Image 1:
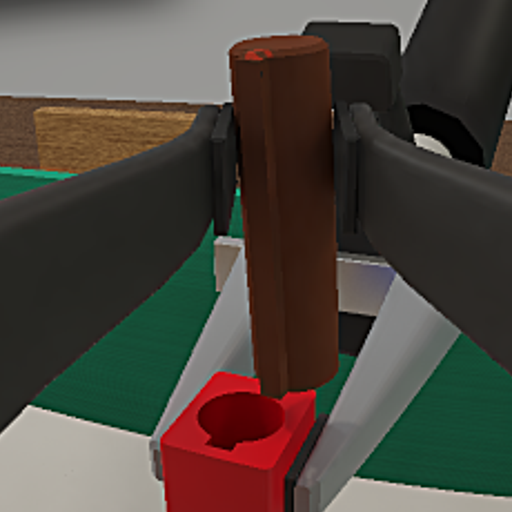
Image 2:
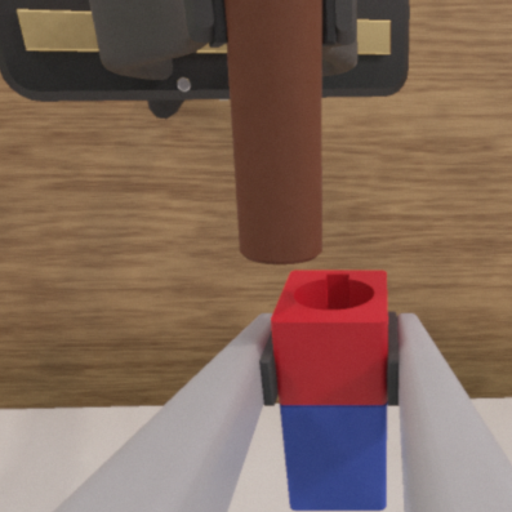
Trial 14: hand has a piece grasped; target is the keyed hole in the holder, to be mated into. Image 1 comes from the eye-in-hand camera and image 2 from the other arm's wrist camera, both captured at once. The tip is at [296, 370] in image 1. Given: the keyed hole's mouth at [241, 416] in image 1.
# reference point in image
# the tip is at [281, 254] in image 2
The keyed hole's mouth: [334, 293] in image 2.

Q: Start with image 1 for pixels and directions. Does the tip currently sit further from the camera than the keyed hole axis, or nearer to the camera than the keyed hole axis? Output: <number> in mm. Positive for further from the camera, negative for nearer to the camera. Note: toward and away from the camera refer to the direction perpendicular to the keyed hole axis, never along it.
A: 0.8
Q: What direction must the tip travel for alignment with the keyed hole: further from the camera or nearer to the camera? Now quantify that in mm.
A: nearer, 0.8 mm
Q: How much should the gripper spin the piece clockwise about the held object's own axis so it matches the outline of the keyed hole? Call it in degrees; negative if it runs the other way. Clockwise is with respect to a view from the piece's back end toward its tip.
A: -7
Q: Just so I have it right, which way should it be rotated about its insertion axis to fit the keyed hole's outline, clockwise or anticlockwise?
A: Anticlockwise
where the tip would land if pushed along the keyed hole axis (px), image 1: [295, 414]
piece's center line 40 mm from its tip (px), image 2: [275, 51]
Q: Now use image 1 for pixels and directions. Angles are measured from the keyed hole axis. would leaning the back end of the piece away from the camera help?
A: yes
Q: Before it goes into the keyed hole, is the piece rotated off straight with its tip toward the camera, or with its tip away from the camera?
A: It's rotated with its tip away from the camera.
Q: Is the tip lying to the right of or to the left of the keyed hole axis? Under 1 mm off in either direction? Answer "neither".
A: right
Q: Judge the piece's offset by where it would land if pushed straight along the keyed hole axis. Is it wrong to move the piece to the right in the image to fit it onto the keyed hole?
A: Yes
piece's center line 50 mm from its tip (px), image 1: [284, 142]
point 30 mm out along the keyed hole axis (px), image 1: [239, 293]
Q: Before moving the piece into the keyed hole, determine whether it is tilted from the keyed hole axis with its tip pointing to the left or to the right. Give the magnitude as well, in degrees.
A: right, 3°
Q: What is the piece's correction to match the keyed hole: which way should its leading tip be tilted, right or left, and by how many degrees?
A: Left, 3 degrees
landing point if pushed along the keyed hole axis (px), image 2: [285, 301]
